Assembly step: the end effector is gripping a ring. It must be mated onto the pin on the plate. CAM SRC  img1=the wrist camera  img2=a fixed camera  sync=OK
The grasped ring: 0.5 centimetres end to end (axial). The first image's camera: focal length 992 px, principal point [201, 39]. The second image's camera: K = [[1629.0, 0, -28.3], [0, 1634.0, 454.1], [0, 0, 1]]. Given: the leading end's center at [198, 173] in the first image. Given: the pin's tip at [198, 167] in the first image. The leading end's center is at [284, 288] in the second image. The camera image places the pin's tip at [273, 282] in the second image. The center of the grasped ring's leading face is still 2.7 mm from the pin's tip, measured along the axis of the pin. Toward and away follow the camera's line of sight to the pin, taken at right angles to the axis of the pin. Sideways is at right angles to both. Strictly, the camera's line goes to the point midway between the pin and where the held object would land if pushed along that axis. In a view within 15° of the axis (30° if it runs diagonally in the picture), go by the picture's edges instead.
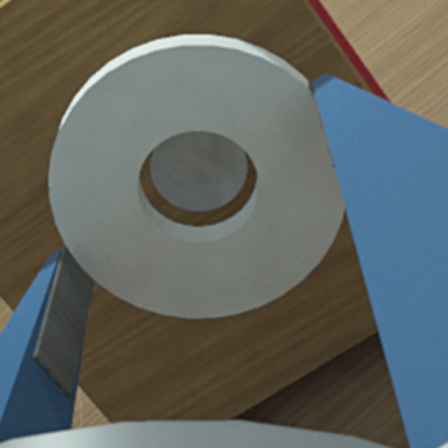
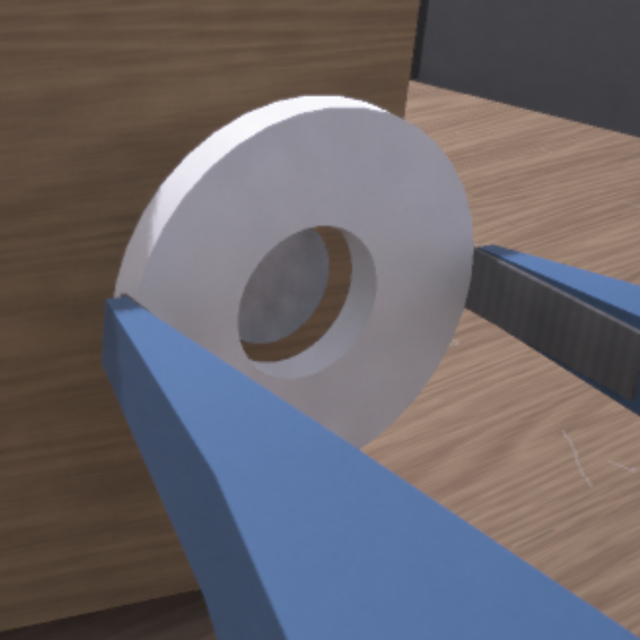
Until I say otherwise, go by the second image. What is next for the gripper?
It's lined up and straight, so slide it straight on.
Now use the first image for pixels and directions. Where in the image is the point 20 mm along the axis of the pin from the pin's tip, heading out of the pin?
[197, 220]
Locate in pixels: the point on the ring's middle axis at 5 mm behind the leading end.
[198, 186]
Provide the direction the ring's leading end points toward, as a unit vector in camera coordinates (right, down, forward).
[0.00, -0.30, 0.96]
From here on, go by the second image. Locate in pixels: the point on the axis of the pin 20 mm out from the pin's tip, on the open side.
[362, 337]
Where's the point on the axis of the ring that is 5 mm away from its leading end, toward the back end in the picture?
[306, 302]
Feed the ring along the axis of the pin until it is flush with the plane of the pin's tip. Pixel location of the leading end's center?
[273, 281]
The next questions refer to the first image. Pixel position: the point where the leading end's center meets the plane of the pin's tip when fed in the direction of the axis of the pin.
[198, 167]
